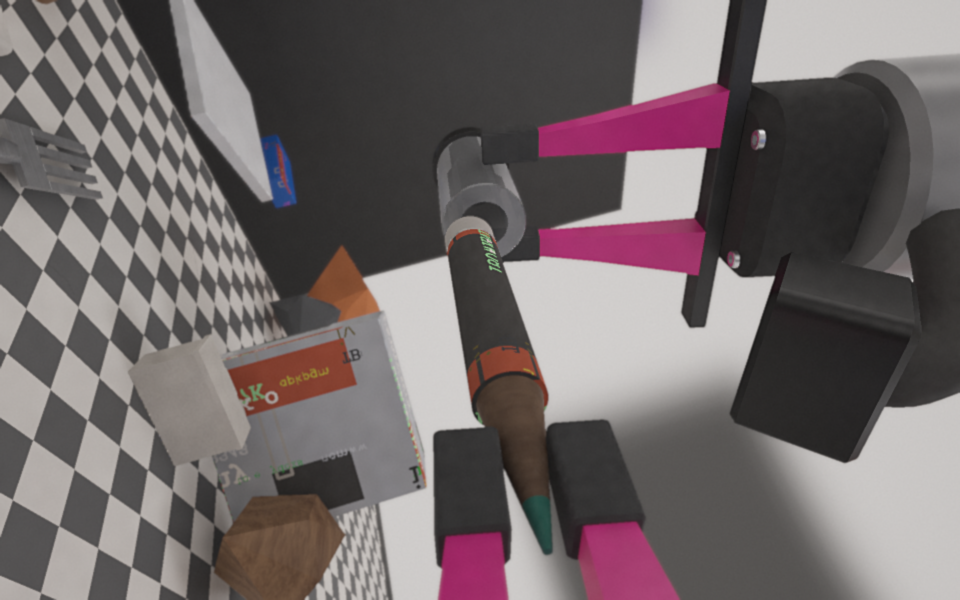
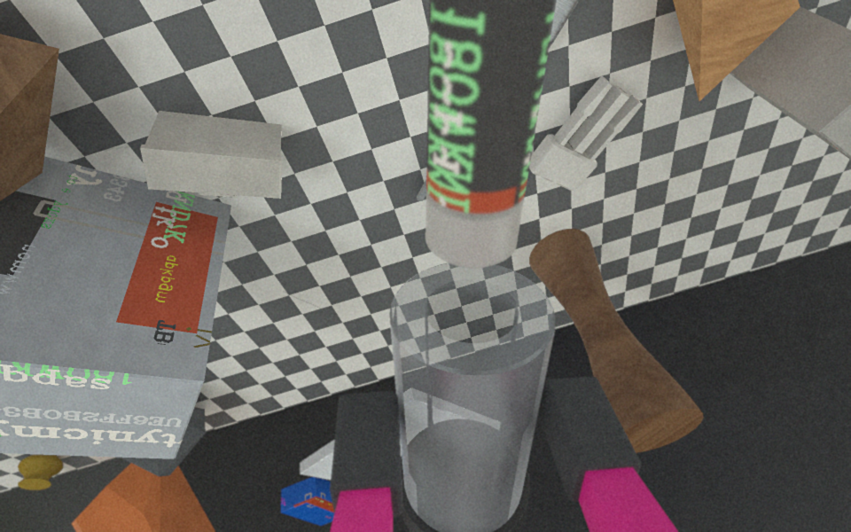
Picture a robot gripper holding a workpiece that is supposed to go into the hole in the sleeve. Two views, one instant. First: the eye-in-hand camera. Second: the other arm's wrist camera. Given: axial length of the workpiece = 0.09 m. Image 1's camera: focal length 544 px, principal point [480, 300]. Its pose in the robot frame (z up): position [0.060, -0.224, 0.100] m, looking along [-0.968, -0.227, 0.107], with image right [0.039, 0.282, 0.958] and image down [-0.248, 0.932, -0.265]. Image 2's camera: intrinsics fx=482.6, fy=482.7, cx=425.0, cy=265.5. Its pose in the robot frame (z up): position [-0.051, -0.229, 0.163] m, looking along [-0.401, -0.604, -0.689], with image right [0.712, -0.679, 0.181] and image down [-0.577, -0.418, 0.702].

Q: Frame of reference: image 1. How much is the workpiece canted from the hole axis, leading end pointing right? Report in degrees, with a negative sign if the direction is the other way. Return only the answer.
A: -1.8
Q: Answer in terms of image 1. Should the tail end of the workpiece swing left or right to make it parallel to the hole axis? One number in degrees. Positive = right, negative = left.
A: -1.8
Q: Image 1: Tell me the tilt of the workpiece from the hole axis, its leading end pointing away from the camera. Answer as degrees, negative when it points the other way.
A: 1.5
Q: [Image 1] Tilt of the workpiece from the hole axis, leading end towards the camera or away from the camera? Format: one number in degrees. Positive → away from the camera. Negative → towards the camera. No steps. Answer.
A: 1.5
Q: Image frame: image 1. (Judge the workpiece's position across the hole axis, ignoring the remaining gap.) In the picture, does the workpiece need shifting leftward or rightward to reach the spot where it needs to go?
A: It needs shifting rightward.
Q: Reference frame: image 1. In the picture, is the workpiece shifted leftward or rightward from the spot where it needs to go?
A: It's shifted leftward.
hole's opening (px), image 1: [484, 224]
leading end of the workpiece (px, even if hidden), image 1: [468, 237]
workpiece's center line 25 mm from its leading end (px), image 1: [480, 284]
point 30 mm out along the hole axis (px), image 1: [497, 280]
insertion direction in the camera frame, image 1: [-0.09, -0.53, 0.84]
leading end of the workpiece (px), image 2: [470, 244]
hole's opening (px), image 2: [471, 308]
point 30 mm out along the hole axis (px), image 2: [483, 89]
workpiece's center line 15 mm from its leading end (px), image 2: [479, 141]
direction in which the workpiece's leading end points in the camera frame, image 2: [-0.01, 0.78, 0.63]
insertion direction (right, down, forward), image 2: [0.02, 0.79, 0.61]
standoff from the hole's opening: 7.6 mm
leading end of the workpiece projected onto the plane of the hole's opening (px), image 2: [468, 286]
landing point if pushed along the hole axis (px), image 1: [466, 225]
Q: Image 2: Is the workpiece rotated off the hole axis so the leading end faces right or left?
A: left
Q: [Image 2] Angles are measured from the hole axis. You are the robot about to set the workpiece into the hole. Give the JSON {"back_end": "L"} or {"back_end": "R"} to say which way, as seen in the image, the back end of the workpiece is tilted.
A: {"back_end": "R"}
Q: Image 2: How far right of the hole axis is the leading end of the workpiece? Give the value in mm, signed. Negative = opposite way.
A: -0.6
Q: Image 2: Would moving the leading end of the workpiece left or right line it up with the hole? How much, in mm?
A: 0.6 mm right
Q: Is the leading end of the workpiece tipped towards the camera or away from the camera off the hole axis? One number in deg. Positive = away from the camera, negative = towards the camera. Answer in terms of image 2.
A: 1.3
